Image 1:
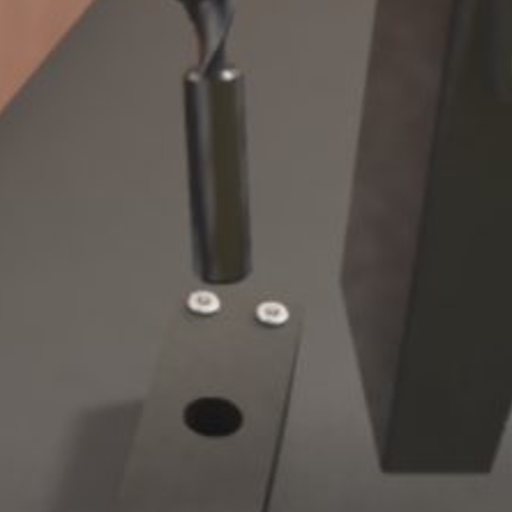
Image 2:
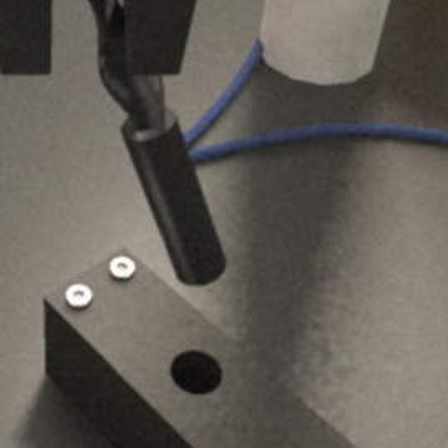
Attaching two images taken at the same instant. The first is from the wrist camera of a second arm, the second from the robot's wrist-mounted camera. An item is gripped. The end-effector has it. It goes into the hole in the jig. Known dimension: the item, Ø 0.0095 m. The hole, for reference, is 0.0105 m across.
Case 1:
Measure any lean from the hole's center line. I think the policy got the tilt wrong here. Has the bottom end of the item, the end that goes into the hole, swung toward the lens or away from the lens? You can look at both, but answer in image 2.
toward

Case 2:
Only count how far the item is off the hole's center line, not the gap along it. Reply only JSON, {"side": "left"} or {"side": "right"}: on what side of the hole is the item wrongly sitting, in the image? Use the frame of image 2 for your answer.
{"side": "left"}

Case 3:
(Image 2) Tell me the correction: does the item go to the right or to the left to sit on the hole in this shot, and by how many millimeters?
To the right, 1.5 millimeters

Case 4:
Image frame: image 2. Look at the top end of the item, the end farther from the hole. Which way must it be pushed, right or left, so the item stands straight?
Right
